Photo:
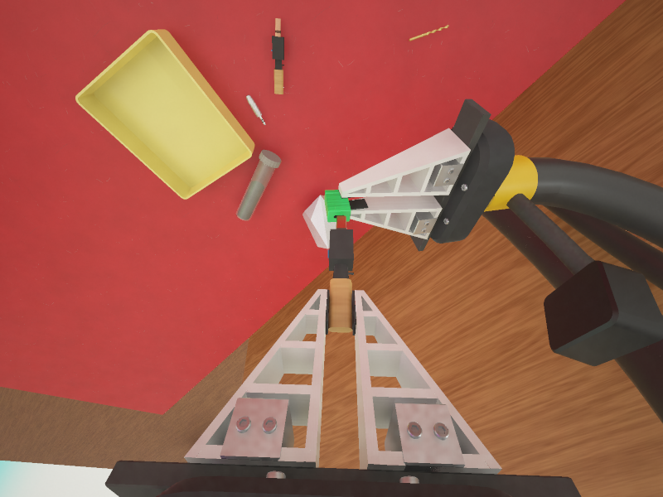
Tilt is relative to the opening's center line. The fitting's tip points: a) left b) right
b

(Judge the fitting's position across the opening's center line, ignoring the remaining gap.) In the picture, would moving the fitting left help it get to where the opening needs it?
Yes

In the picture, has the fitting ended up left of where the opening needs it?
No

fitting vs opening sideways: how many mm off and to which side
1.5 mm, right
